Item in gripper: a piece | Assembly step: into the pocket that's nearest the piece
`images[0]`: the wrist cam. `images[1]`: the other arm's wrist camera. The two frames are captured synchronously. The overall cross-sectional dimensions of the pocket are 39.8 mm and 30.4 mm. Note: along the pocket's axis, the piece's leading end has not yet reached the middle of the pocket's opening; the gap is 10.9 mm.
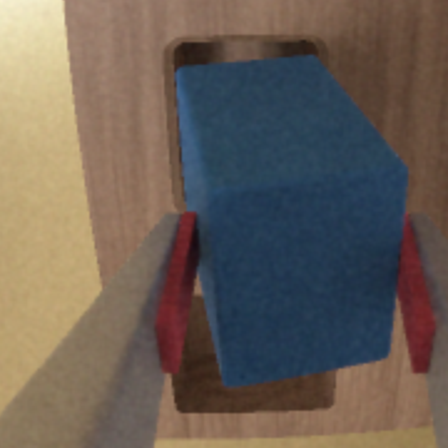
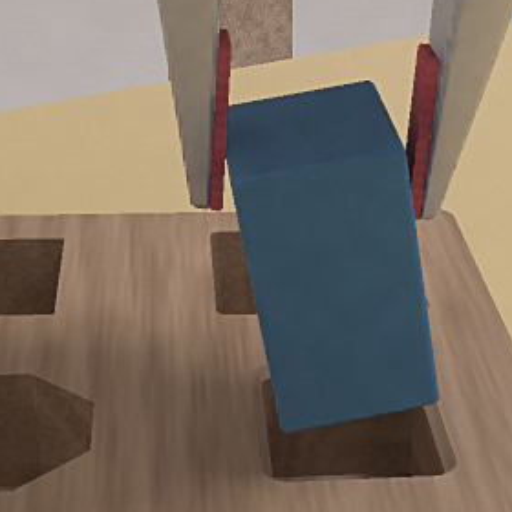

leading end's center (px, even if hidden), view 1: (250, 146)
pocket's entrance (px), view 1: (247, 132)
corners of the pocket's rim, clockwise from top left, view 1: (171, 45), (319, 43), (314, 208), (182, 211)
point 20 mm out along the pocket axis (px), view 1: (248, 178)
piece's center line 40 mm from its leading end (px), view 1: (300, 264)
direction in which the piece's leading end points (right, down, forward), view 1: [-0.25, -0.39, 0.89]
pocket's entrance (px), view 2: (348, 416)
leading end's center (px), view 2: (348, 369)
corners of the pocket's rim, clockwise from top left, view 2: (259, 369), (413, 364), (447, 469), (274, 476)
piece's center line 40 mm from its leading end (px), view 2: (312, 160)
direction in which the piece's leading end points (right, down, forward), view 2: [0.13, 0.84, 0.52]
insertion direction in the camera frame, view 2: [-0.04, 0.86, 0.50]
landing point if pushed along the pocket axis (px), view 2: (347, 422)
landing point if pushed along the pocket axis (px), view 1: (249, 123)
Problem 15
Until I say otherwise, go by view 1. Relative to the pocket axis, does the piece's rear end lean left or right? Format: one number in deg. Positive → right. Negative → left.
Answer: 10.0
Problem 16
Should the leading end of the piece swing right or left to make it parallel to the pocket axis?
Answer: right
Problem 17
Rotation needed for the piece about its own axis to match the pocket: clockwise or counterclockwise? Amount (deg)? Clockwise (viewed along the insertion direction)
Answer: clockwise, 0.7 degrees
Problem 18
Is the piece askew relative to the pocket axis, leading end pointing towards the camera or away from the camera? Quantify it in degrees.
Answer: 0.0 degrees
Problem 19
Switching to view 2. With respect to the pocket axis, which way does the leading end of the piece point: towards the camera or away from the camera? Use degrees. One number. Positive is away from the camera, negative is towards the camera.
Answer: 1.3
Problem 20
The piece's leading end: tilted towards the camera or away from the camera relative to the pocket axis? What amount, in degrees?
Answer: away, 1.3 degrees
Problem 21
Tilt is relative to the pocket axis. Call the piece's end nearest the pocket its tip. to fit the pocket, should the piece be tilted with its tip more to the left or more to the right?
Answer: left
